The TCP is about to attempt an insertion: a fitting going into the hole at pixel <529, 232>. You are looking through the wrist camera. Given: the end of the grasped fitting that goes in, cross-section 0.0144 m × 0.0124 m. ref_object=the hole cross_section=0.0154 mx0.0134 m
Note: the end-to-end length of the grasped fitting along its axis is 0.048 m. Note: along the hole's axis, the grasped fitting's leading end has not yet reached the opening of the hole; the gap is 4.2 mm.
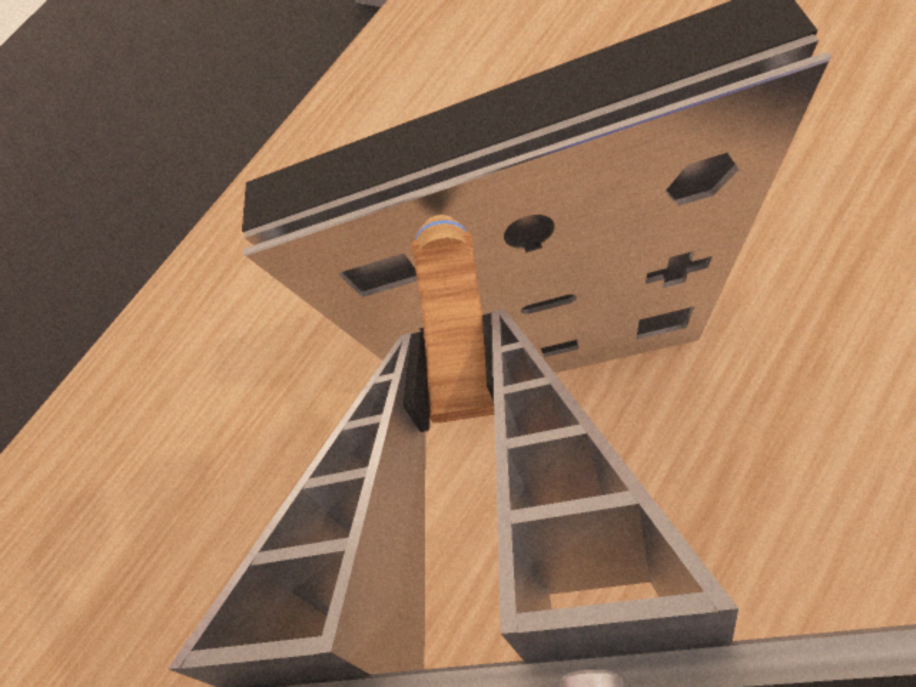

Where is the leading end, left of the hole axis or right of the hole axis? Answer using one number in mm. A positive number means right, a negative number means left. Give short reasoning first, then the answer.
Leading end at [439, 226], hole at [529, 232]
Gap along the axis ≈ 4.2 mm
Pushed straight in, it lands at [437, 212]
Its miss has a component of 85.5 px left
Scale that way ≈ 3.83 px/mm
Offset = 85.5 / 3.83 = 22.3 mm
=> -22.3
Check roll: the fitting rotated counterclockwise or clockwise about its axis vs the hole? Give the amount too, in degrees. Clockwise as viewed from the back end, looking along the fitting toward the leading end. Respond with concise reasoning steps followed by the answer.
Across its leading end, its midline runs from [424, 228] to [455, 223]
Matched to the hole, that would run from [424, 230] to [454, 221]
So it's rolled about 12° clockwise
=> clockwise, 12 degrees
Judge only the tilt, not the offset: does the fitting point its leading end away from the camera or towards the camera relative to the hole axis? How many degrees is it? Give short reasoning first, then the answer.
If it were straight, the fitting would be seen about 50° from end-on
It's seen about 50° from end-on
Its back end leans 50 - 50 = 0°
=> 0 degrees
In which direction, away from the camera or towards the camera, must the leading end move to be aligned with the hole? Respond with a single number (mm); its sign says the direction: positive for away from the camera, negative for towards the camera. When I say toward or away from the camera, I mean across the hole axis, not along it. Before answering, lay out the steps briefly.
Leading end at [439, 226], hole at [529, 232]
Gap along the axis ≈ 4.2 mm
Pushed straight in, it lands at [437, 212]
Its miss has a component of 39.4 px towards the camera
Scale that way ≈ 2.46 px/mm
Offset = 39.4 / 2.46 = 16.0 mm
=> 16.0
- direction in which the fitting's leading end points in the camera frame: [-0.13, -0.89, 0.43]
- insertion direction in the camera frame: [-0.13, -0.90, 0.42]
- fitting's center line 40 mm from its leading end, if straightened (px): [461, 377]
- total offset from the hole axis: 27.5 mm
